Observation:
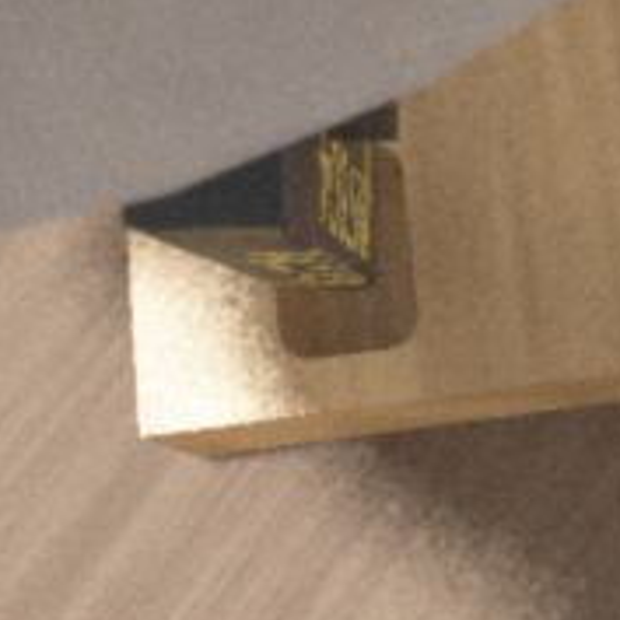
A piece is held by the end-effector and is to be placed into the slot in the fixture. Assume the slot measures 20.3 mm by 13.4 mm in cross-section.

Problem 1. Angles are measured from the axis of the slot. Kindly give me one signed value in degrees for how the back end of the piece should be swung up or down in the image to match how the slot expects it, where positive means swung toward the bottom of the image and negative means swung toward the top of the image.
-7°
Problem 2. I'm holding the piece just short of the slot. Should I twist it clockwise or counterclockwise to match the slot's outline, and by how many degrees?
Counterclockwise, 8 degrees.
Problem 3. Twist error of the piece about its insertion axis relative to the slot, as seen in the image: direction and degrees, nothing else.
clockwise 8°
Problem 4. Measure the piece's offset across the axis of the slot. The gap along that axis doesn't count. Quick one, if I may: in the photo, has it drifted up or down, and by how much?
Up, 3 mm
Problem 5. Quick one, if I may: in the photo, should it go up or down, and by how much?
Down, 3 mm
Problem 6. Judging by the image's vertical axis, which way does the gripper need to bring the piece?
Down
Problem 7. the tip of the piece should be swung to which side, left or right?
right
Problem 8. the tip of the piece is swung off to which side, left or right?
left
